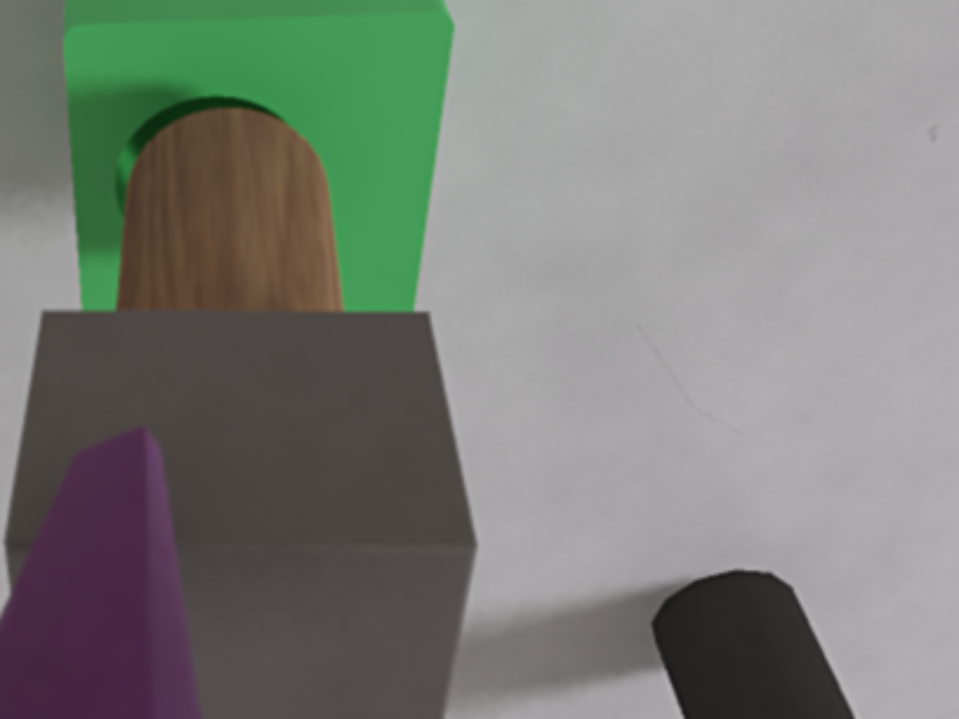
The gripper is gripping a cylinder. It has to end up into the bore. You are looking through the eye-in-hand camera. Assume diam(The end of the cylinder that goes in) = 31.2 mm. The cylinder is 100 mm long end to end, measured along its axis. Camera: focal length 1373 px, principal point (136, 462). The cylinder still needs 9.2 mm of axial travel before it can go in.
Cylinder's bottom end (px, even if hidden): (226, 195)
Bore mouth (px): (212, 183)
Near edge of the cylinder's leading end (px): (217, 115)
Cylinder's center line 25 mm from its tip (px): (228, 284)
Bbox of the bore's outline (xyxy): [115, 96, 309, 263]
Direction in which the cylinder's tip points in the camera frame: [0.04, -0.65, 0.76]
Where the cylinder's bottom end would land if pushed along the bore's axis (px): (222, 163)
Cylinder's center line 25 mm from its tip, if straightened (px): (239, 292)

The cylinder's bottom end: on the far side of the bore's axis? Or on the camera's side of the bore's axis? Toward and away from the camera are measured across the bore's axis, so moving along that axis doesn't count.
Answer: Camera's side

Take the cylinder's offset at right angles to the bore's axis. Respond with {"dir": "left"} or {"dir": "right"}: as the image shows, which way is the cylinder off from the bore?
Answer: {"dir": "right"}

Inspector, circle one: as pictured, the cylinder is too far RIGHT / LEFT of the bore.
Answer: Right

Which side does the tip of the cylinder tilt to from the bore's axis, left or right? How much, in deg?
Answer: 3.4 degrees right

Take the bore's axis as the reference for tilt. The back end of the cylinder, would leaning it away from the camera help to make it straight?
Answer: Yes

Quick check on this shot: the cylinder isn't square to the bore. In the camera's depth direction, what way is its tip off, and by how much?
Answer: Away from the camera, 3.6°
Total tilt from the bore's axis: 4.9 degrees
